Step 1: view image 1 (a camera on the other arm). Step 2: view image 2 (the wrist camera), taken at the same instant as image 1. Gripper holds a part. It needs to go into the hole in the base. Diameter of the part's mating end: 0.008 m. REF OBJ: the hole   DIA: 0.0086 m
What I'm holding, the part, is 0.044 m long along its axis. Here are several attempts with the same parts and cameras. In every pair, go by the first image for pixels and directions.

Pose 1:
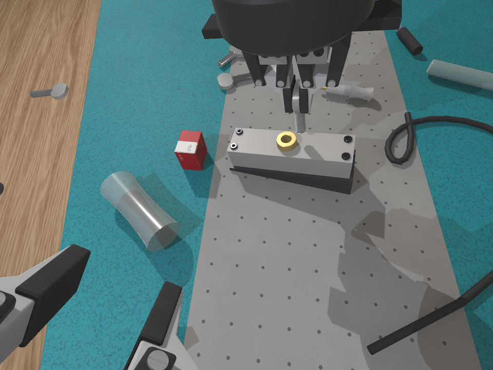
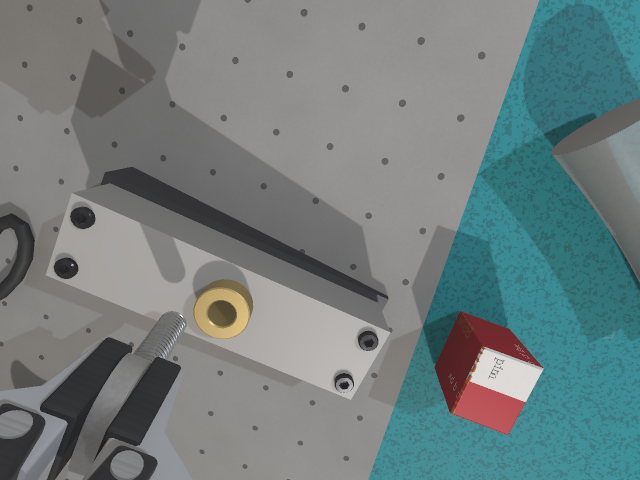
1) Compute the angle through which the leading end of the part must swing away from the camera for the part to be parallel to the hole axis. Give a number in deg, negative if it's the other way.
3
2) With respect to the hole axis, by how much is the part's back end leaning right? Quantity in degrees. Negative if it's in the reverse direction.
0
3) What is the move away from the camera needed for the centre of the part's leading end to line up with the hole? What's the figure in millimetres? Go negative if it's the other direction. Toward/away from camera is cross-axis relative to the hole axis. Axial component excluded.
-2.6
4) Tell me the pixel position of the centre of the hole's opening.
x=286, y=138
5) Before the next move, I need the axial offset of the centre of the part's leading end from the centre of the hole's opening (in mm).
4.8 mm

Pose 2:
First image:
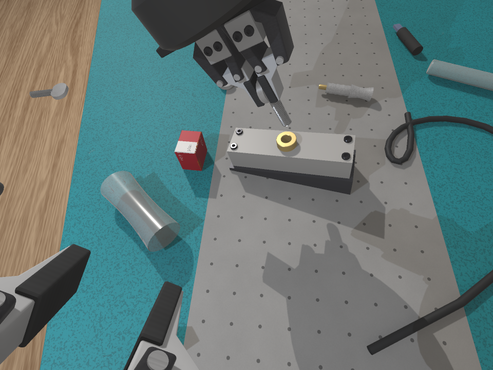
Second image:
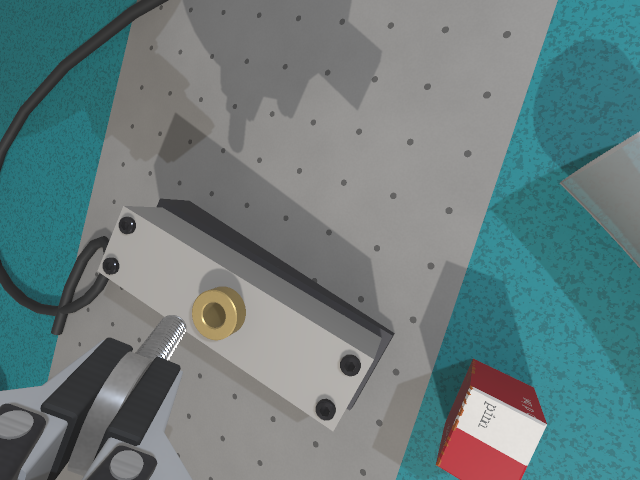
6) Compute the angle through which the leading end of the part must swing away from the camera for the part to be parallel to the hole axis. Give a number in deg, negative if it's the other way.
10
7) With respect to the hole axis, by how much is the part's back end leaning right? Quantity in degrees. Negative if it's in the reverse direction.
-18
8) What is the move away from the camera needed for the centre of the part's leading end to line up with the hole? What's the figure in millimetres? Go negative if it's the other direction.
0.7
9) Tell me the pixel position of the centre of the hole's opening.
x=286, y=138
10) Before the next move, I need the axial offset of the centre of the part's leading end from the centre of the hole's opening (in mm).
18.3 mm

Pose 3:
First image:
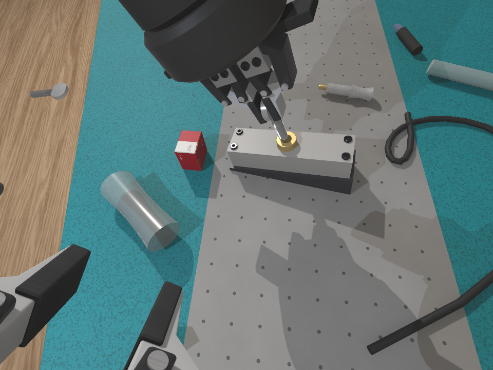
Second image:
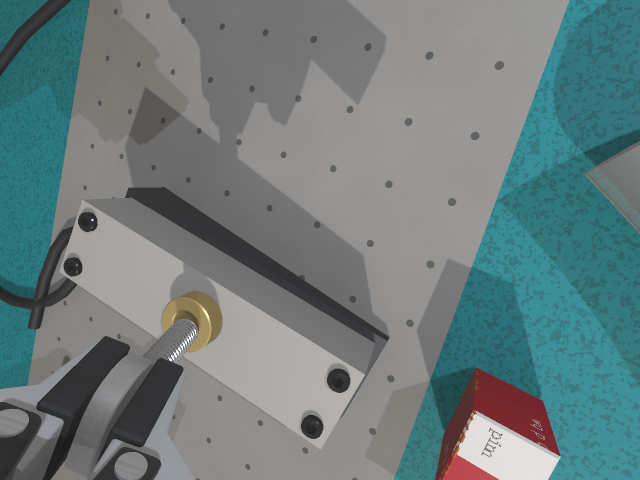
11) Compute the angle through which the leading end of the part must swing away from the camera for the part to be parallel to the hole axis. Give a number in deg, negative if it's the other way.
4
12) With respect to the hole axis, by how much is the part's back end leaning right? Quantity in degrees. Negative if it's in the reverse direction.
-12
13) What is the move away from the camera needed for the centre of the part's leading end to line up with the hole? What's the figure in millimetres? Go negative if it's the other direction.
-0.3
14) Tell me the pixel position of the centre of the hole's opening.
x=286, y=138
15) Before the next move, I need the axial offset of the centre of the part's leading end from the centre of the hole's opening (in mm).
2.4 mm

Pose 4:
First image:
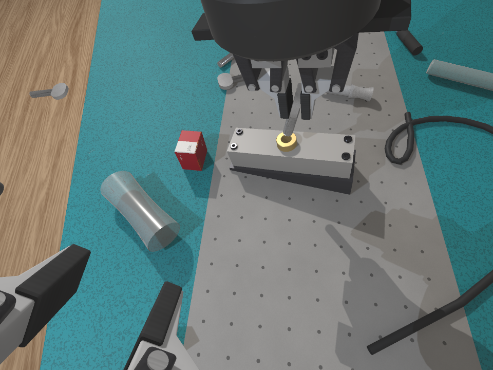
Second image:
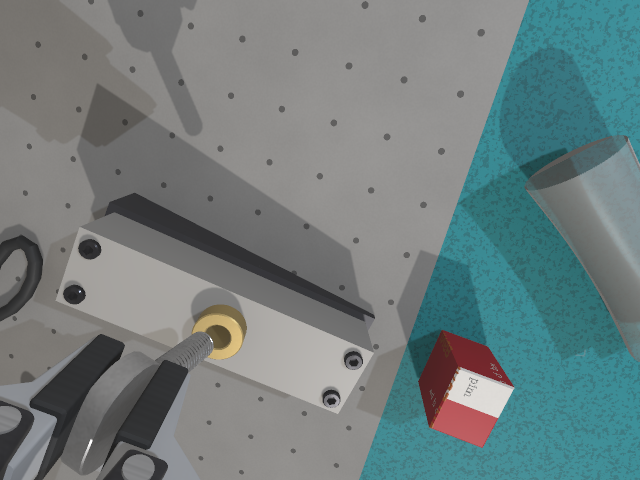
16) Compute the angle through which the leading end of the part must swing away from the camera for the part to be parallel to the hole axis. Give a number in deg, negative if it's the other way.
-7
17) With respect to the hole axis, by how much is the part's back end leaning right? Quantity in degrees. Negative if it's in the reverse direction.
14
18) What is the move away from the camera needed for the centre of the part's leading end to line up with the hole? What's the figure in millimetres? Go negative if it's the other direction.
5.5
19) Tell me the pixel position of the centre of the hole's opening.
x=286, y=138
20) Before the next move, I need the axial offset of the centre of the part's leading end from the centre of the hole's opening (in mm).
13.3 mm

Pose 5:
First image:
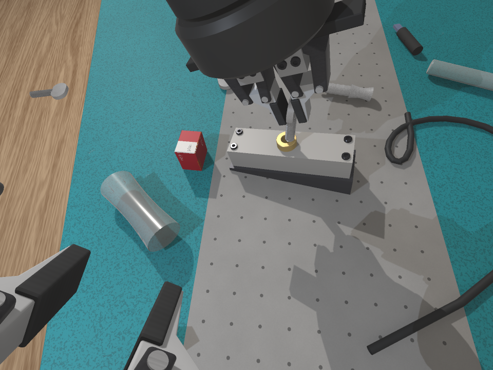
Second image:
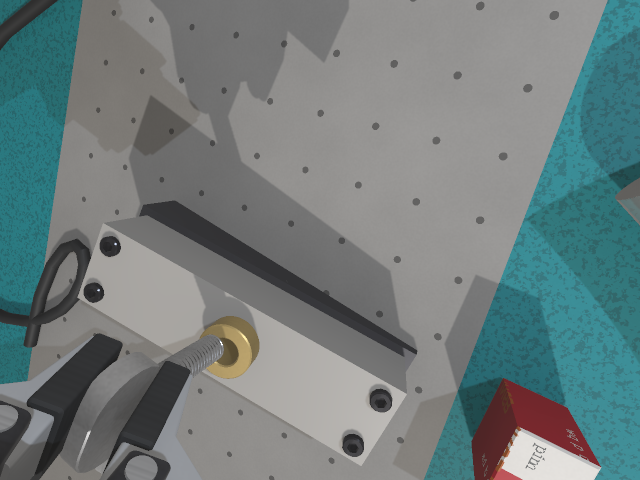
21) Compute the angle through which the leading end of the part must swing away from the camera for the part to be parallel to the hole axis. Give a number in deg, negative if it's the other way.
-2
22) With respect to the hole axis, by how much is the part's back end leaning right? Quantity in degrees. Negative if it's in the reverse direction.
8
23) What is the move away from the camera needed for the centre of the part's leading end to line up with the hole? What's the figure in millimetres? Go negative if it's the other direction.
1.8
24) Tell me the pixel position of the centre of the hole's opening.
x=286, y=138
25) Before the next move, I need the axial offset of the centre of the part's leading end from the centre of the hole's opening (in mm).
1.8 mm
